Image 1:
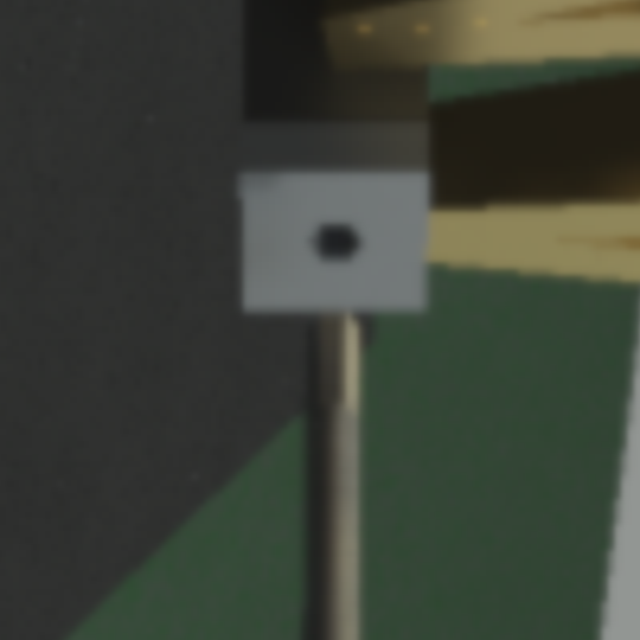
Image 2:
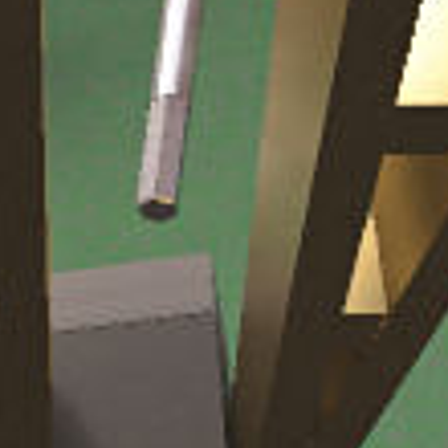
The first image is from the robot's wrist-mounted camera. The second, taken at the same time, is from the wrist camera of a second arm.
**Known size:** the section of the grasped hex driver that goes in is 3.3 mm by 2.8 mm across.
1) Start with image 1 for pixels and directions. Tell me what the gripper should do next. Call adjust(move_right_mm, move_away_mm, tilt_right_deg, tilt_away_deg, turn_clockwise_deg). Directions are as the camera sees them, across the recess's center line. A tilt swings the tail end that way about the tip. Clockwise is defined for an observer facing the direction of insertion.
adjust(0.2, 1.6, 0, 9, 0)
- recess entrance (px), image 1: (335, 243)
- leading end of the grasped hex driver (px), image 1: (332, 327)
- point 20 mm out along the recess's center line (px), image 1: (335, 472)
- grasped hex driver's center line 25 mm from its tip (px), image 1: (331, 586)
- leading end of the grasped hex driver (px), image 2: (156, 211)
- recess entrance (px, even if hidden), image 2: (141, 313)
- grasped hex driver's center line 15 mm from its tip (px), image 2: (176, 60)
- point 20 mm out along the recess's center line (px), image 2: (130, 104)
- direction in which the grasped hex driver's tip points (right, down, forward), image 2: [-0.13, 0.89, -0.44]
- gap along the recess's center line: 9.2 mm
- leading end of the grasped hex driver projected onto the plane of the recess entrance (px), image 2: (163, 311)
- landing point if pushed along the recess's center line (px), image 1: (332, 224)
